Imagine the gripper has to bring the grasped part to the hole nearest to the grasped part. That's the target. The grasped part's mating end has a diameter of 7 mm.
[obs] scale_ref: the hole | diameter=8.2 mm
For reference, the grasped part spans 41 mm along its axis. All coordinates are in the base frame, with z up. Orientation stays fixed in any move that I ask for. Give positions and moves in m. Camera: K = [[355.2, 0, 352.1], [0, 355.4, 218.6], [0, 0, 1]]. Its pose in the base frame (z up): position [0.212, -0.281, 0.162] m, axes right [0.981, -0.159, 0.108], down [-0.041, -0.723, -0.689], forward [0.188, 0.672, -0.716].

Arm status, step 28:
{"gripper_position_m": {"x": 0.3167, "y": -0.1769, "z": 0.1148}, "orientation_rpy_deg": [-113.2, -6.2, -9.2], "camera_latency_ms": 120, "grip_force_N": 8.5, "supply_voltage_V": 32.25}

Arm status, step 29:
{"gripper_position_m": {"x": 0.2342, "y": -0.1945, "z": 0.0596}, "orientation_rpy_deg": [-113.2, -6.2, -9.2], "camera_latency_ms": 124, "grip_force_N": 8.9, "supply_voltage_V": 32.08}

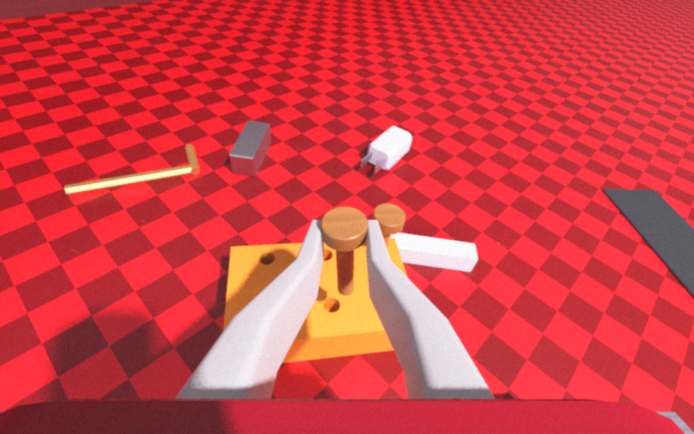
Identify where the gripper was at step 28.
{"x": 0.3167, "y": -0.1769, "z": 0.1148}

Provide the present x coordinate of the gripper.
0.2342

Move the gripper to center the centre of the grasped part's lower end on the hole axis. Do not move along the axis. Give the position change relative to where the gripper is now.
{"x": -0.0037, "y": 0.0061, "z": 0.0000}

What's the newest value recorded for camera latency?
124 ms
